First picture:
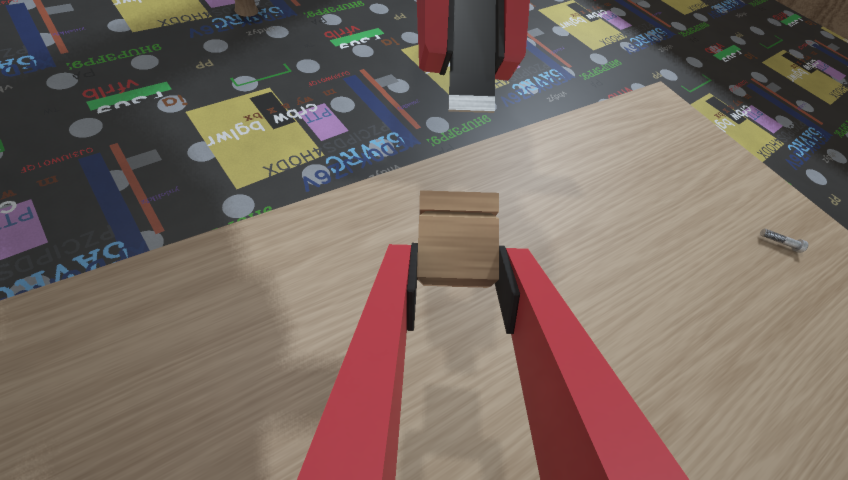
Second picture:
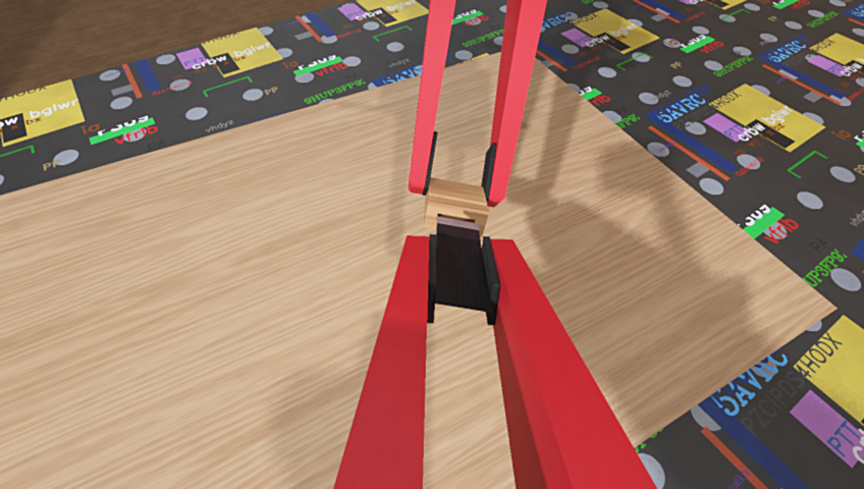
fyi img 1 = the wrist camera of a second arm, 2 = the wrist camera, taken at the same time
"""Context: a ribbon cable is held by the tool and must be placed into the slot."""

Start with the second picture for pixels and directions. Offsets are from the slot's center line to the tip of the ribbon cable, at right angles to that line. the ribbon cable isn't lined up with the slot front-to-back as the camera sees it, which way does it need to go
back, away from the camera
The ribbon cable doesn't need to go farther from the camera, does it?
Yes, it does.
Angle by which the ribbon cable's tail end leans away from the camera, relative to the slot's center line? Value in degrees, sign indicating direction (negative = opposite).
0
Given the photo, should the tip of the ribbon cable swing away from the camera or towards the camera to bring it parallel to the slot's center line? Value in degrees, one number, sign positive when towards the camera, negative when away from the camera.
0
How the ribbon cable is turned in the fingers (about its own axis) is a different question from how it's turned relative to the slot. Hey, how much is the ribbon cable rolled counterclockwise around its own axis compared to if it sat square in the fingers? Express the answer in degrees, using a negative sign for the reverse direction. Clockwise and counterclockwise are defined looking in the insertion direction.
-8
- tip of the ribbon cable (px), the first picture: [471, 111]
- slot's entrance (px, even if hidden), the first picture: [457, 196]
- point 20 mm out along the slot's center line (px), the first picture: [459, 126]
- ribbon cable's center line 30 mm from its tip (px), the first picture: [473, 6]
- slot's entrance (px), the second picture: [455, 219]
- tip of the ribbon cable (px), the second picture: [457, 221]
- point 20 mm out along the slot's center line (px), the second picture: [458, 249]
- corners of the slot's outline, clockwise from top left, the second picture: [438, 213], [475, 220], [473, 225], [436, 218]
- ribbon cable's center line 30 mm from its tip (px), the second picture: [461, 282]
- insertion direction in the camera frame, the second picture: [0.01, -0.49, 0.87]
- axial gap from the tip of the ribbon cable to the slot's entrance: 0.0202 m
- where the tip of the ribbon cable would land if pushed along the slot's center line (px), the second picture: [454, 194]
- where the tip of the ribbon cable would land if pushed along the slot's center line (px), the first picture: [470, 187]
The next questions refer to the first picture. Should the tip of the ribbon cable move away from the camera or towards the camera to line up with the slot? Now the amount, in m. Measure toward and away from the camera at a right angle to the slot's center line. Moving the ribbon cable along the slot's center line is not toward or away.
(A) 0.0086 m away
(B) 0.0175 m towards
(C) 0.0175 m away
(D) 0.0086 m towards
A
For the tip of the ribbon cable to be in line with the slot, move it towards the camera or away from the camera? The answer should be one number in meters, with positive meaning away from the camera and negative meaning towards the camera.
0.0086
